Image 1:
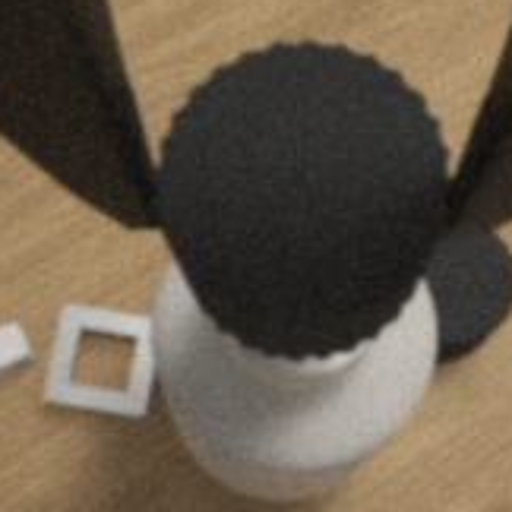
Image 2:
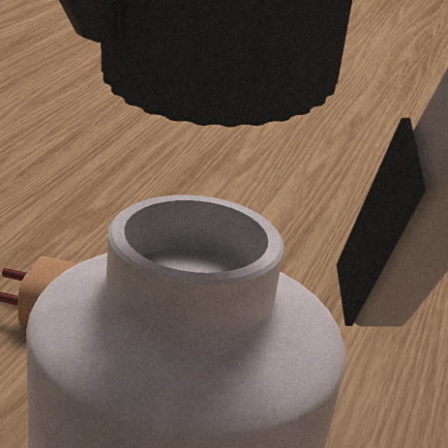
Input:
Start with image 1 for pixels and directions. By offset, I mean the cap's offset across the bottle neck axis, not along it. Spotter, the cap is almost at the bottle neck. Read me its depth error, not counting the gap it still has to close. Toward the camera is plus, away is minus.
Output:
+7 mm
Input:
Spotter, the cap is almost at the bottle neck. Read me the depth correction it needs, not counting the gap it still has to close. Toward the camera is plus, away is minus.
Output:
-7 mm
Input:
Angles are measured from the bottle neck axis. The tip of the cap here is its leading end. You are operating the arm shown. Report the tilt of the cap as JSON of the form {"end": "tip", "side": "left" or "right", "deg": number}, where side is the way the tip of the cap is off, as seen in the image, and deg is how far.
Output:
{"end": "tip", "side": "right", "deg": 4}
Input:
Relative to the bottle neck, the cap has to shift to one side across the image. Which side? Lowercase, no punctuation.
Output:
right
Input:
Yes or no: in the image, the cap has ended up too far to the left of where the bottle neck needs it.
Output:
Yes
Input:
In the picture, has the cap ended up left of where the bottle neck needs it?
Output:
Yes
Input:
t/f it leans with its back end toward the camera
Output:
true
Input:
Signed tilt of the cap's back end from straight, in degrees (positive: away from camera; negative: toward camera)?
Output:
-5°
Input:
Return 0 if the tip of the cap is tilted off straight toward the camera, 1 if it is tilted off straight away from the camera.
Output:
1
